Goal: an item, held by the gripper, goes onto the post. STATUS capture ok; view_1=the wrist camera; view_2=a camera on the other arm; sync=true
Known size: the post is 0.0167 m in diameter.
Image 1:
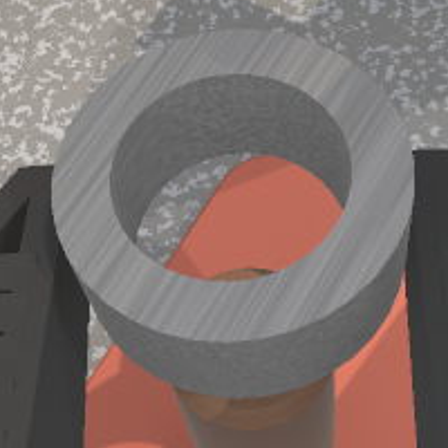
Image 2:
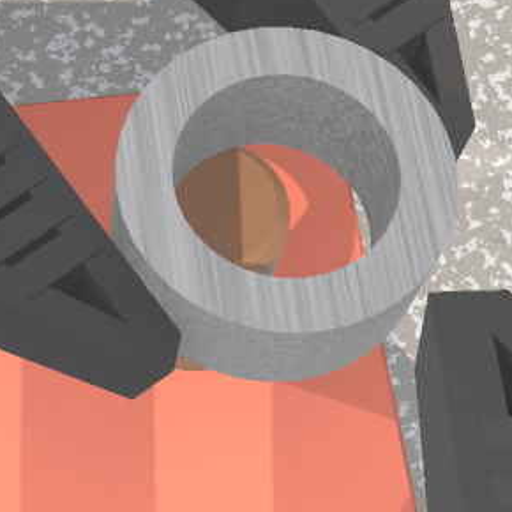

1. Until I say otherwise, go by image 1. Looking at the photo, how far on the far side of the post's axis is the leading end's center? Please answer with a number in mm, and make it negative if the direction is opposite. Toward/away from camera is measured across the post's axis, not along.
7.6
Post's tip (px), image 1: (247, 339)
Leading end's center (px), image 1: (241, 243)
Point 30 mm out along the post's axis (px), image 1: (218, 180)
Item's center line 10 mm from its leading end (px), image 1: (232, 191)
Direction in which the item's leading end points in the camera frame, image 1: [0.13, 0.51, 0.85]
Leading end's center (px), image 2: (266, 235)
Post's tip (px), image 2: (211, 204)
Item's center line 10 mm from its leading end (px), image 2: (280, 189)
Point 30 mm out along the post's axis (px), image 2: (243, 45)
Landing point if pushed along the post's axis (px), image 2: (259, 257)
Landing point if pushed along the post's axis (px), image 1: (245, 267)
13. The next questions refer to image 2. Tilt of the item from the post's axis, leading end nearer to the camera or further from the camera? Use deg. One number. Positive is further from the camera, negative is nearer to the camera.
-0.1
